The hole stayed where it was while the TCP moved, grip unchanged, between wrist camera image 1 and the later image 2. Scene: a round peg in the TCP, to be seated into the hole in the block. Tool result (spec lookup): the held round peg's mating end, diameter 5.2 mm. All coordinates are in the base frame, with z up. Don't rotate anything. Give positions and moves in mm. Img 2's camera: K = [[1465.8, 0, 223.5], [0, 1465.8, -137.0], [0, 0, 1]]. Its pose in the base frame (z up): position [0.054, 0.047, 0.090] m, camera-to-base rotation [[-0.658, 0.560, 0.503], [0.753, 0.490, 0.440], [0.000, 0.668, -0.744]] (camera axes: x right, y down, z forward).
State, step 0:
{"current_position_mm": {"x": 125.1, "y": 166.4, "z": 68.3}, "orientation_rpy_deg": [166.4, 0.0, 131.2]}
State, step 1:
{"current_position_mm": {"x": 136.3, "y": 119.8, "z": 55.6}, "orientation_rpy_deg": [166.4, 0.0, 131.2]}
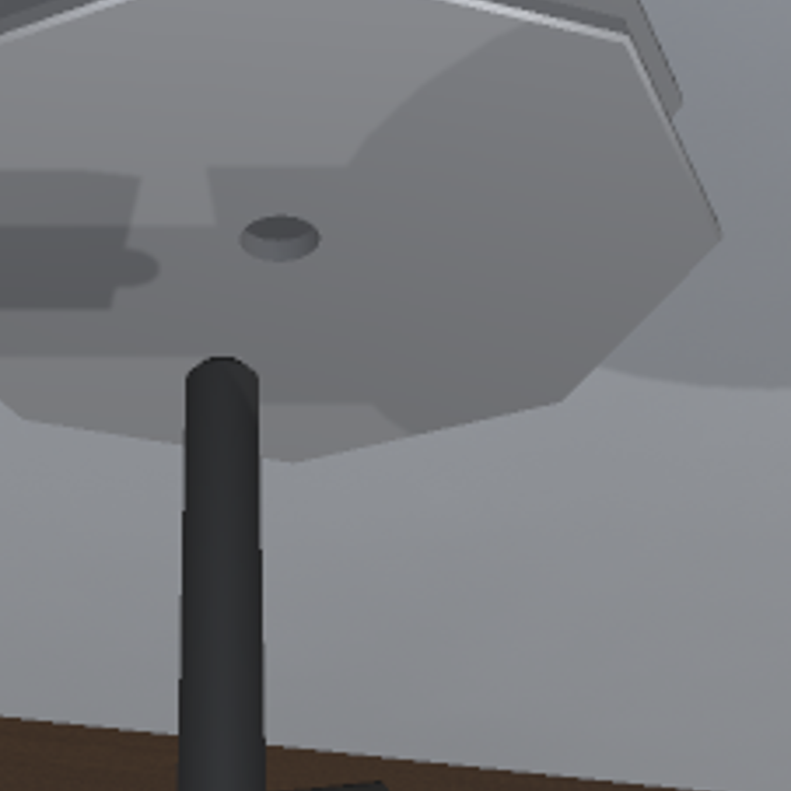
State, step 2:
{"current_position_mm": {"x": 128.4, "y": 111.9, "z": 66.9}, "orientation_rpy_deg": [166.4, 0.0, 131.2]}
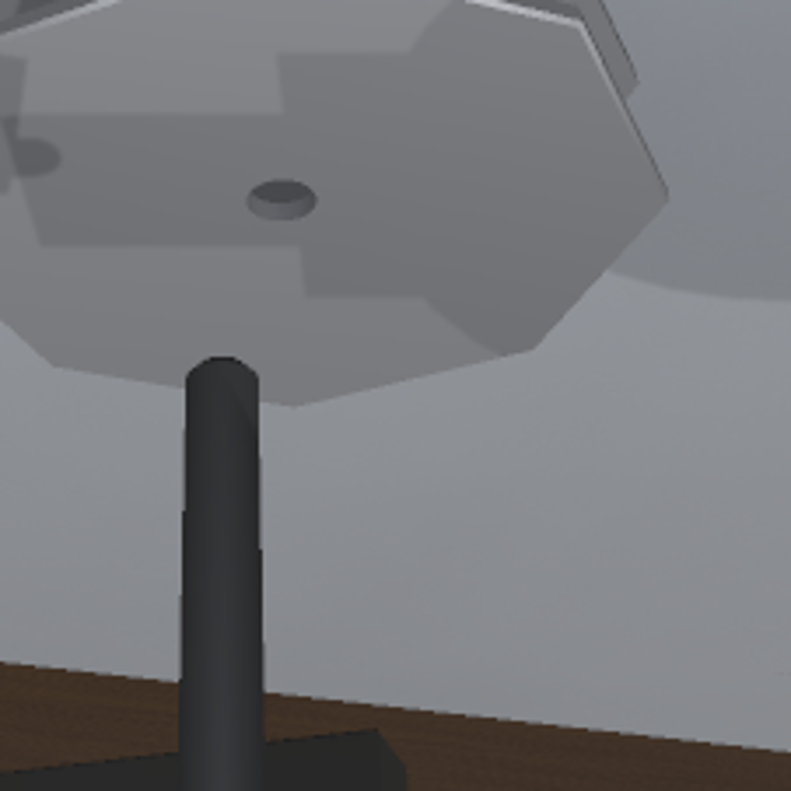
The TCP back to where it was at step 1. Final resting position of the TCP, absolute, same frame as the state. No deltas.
{"x": 136.3, "y": 119.8, "z": 55.6}

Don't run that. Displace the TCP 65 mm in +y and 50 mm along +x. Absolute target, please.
{"x": 178.4, "y": 176.9, "z": 66.9}
